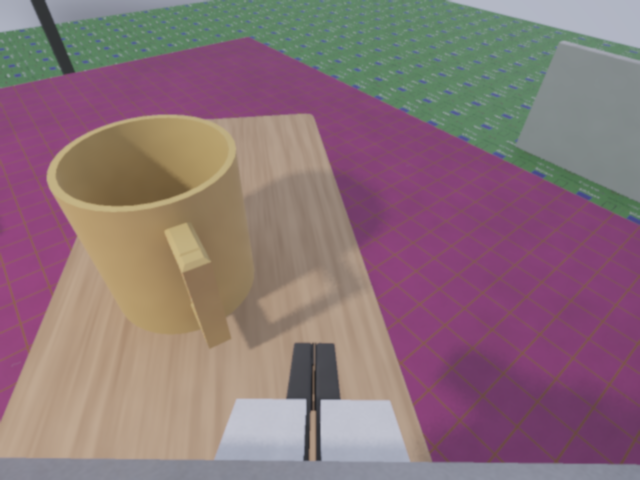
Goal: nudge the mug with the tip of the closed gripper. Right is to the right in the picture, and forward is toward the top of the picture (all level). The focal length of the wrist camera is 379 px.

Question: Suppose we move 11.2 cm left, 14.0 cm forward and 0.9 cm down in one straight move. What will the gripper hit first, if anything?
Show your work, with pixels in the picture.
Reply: Path of the gripper's tip: (314, 363) to (137, 160)
Height above the table: 7.4 cm to 6.5 cm
After 5.8 cm, a finger hits the mug at (215, 281).
Answer: The mug
